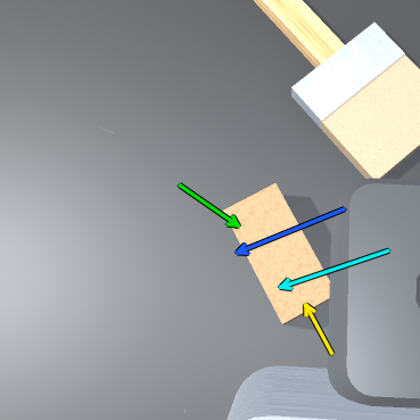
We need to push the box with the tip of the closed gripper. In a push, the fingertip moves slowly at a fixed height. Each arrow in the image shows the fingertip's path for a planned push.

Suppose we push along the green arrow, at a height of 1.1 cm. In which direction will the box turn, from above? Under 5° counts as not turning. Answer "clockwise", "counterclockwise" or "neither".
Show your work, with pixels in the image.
The push goes from [179, 185] to [237, 225].
In the image, it goes mostly right.
The center of mass is at [279, 255].
The push's line passes through the center of mass.
Pushing right, through the center of mass, slides it with almost no turn.
Answer: neither
